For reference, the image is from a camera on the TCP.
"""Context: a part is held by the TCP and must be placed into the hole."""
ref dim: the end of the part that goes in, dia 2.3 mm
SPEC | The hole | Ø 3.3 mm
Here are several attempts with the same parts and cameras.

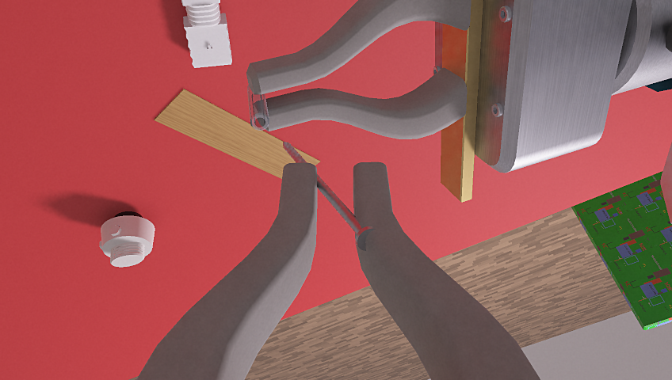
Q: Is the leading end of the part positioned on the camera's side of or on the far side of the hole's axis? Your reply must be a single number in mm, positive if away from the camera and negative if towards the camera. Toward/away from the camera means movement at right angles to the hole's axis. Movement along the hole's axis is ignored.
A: 2.6
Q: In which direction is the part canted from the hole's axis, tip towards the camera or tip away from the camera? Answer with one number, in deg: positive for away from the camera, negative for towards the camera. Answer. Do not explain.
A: 6
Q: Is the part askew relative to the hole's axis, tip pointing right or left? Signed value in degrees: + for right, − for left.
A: -12
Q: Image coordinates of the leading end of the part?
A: (283, 142)
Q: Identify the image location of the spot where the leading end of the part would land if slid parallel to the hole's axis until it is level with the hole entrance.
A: (280, 127)
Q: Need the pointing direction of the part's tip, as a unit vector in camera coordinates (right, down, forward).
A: [-0.37, -0.40, 0.84]

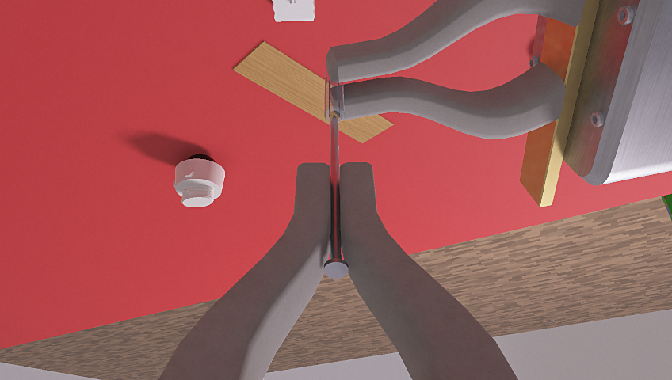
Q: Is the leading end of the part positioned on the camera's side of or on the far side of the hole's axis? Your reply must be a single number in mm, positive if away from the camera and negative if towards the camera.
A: 0.0
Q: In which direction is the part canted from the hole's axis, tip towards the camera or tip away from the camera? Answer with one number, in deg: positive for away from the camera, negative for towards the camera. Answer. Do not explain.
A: 0
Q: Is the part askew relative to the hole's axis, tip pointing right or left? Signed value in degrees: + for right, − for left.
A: 0
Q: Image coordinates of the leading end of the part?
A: (334, 115)
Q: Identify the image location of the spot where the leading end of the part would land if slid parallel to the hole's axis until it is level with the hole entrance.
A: (334, 115)
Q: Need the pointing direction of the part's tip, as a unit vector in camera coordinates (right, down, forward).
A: [-0.01, -0.64, 0.77]

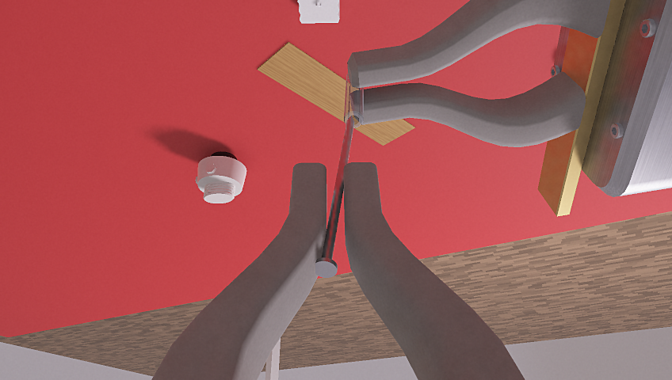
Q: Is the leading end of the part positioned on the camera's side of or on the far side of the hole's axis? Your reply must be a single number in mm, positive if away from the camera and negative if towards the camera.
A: -2.8
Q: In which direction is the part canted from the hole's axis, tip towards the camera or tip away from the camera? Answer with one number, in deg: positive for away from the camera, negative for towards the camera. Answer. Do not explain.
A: 0
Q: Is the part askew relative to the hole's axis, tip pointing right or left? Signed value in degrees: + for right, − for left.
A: 4
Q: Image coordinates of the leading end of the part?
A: (351, 116)
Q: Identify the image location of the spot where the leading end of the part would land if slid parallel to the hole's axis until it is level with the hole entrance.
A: (351, 111)
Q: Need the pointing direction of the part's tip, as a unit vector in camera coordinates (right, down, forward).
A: [0.11, -0.64, 0.76]

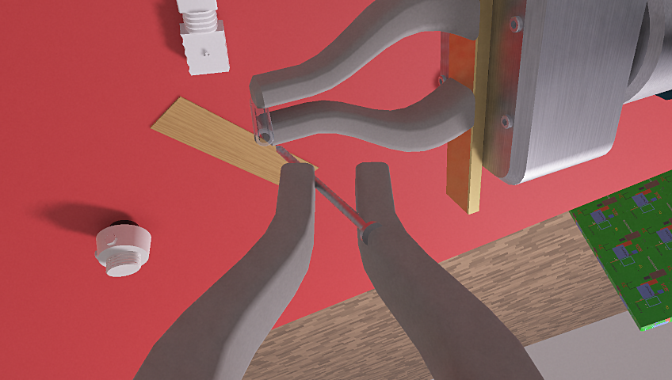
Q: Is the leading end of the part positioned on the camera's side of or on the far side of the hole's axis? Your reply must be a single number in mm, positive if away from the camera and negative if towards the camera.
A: 2.0
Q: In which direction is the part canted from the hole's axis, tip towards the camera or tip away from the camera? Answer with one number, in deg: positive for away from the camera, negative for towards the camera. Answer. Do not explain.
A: 8
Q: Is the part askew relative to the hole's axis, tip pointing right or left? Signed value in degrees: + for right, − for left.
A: -15
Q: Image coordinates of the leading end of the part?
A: (276, 146)
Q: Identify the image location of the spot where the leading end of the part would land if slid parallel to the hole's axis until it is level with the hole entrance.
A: (275, 142)
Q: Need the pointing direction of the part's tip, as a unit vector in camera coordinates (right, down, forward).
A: [-0.42, -0.37, 0.83]

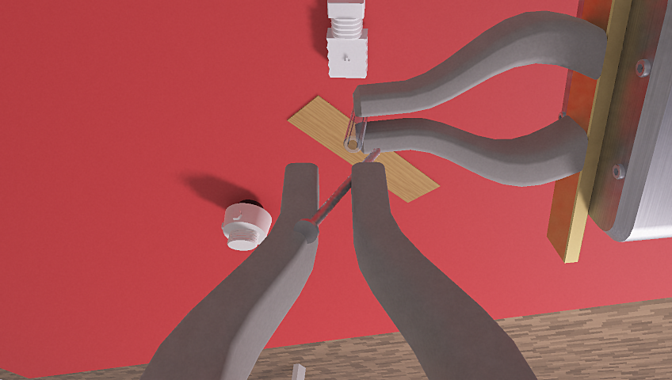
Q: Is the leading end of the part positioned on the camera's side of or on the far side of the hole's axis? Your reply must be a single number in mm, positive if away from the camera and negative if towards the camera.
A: -3.0
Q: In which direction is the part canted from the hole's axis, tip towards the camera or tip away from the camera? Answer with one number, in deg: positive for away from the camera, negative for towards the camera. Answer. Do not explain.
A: 9
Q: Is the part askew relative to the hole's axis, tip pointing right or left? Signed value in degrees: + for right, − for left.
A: 12
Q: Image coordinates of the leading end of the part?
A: (379, 148)
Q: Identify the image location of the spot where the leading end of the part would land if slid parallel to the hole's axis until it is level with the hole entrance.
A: (380, 141)
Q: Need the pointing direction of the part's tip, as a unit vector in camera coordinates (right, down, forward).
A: [0.32, -0.35, 0.88]
